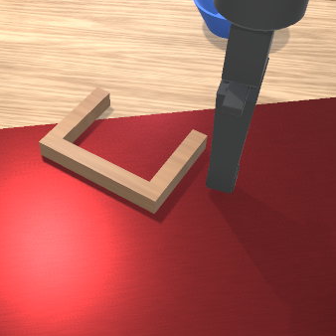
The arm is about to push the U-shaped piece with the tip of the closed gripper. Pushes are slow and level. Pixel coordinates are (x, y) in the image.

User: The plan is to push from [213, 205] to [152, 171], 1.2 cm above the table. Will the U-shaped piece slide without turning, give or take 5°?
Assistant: Yes.
